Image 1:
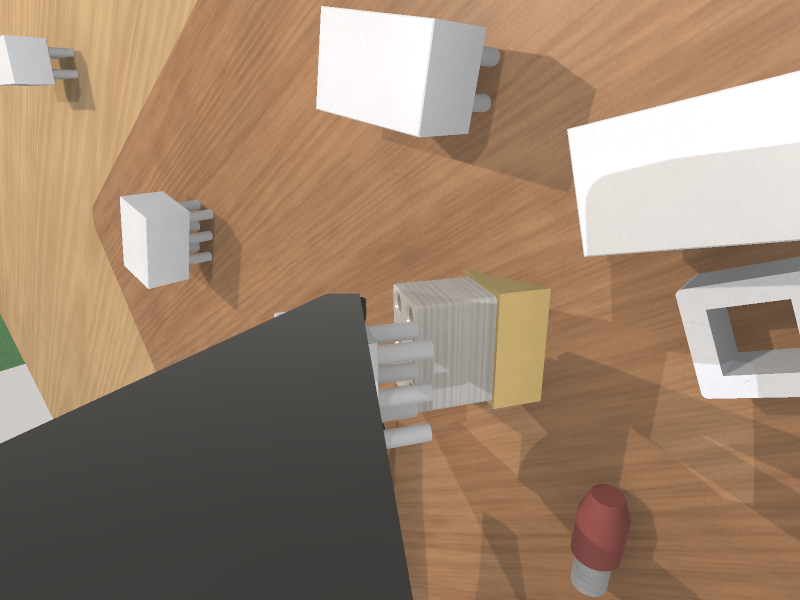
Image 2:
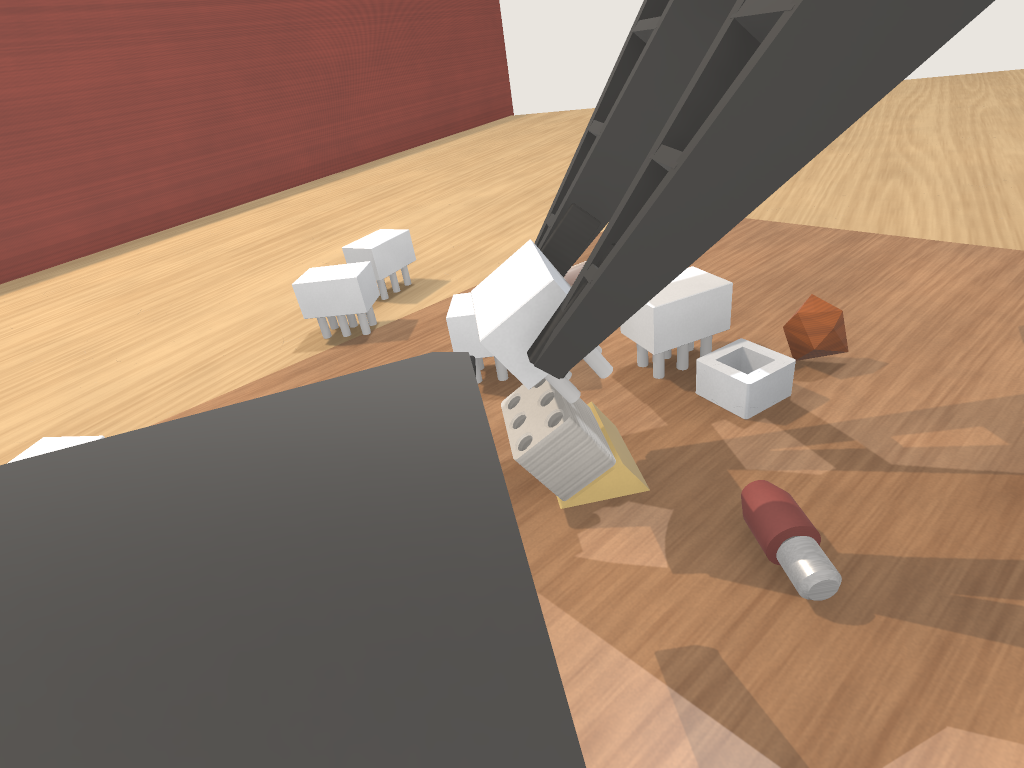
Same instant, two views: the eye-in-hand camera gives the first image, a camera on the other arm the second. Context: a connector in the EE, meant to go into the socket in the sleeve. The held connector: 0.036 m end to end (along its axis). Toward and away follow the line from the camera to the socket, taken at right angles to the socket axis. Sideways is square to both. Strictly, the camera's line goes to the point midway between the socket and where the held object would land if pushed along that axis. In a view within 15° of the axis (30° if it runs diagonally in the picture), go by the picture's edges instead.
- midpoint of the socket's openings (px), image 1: (403, 347)
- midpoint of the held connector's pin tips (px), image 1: (422, 380)
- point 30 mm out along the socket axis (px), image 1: (303, 360)
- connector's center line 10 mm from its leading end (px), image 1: (385, 385)
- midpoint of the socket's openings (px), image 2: (532, 409)
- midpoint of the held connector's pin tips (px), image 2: (580, 365)
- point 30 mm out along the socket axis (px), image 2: (468, 350)
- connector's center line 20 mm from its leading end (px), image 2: (541, 323)
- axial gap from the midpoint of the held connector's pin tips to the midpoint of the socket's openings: 1.3 mm
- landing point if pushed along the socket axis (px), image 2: (583, 368)
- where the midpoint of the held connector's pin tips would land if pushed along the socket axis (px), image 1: (426, 379)
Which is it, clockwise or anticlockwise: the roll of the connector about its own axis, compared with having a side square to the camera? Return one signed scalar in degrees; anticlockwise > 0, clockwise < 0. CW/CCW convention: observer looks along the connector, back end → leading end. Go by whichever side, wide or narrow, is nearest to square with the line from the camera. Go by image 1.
-30.4
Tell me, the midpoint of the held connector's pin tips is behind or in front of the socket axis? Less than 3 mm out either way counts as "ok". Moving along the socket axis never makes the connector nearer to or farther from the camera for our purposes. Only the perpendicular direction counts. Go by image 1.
in front
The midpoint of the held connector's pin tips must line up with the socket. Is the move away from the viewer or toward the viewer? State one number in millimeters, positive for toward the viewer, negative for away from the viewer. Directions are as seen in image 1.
-18.8
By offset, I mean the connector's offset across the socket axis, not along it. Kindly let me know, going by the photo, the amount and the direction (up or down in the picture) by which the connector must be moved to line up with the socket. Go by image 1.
Up, 9.9 mm
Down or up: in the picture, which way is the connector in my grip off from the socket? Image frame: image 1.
down
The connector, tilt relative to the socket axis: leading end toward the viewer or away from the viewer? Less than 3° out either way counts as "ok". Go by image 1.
ok
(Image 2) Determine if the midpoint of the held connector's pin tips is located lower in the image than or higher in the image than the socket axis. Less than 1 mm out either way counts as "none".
higher
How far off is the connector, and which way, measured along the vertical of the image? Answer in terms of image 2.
20.7 mm toward the top
